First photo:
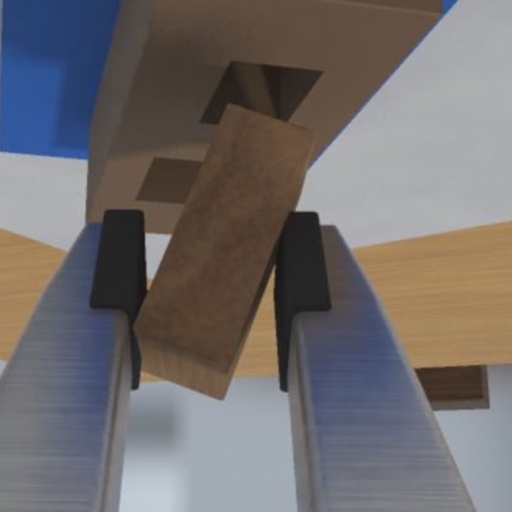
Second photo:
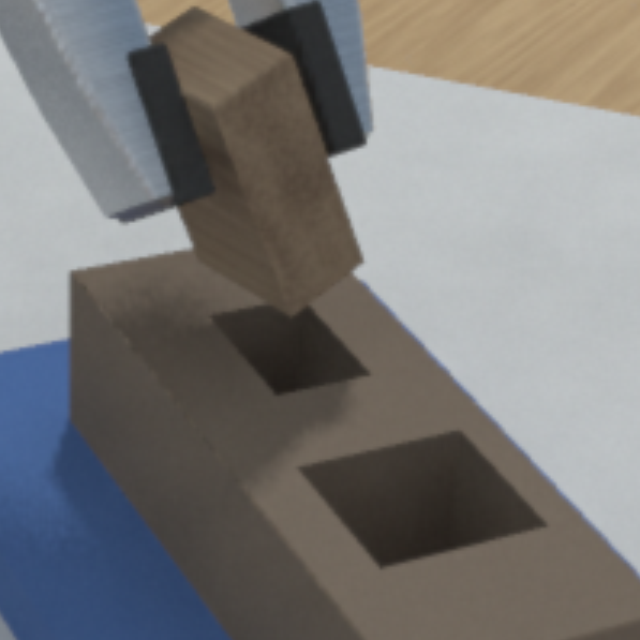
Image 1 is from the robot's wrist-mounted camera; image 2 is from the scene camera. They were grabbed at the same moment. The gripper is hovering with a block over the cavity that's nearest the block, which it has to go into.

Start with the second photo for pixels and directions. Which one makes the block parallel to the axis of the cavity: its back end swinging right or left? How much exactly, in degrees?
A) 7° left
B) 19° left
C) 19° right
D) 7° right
C

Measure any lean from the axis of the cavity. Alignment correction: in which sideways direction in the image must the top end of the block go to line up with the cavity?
Right

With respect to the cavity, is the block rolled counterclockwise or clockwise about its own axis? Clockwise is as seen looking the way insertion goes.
Counterclockwise

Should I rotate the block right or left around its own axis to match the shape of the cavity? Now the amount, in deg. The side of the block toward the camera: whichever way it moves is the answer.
13° left

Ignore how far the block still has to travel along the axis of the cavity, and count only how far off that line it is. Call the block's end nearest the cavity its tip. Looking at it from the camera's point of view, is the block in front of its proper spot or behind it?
behind

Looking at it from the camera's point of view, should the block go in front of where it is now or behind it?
front

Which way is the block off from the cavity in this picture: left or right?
left

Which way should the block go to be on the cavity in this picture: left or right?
right

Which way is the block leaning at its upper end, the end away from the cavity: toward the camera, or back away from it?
Toward the camera

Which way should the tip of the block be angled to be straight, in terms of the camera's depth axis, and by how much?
Toward the camera, 10°
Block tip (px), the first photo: (267,150)
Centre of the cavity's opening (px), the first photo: (257,98)
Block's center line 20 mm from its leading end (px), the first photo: (222,264)
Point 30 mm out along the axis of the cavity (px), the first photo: (258,277)
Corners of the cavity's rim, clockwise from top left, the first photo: (230,60), (324,71), (280,131), (198,122)
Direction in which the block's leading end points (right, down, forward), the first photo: [0.35, -0.87, 0.34]
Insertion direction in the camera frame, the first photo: [0.01, -0.96, 0.28]
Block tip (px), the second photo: (281,263)
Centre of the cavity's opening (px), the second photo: (289,344)
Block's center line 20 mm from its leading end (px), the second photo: (240,153)
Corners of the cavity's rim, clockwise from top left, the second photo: (208,315), (301,296), (372,374), (276,395)
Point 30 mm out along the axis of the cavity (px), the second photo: (299,156)
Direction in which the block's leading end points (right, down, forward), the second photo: [0.20, 0.74, 0.64]
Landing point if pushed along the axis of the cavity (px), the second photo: (277,329)
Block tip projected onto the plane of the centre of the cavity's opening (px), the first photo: (266,86)

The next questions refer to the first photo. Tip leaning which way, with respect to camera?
Away from the camera.

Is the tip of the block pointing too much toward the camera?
No

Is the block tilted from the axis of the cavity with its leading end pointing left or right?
Right

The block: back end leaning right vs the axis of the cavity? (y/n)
No
